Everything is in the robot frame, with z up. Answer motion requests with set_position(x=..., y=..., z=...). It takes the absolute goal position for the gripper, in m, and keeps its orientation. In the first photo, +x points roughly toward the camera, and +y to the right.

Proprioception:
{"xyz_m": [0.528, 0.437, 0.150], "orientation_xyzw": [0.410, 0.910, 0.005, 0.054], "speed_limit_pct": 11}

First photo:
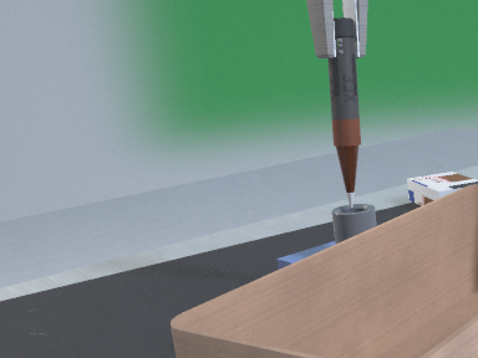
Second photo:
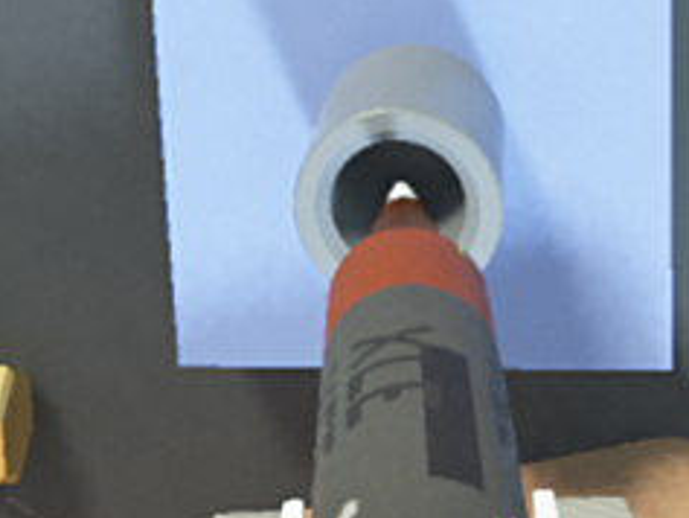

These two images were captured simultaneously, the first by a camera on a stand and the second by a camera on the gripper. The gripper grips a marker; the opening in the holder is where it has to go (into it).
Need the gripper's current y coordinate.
0.437 m
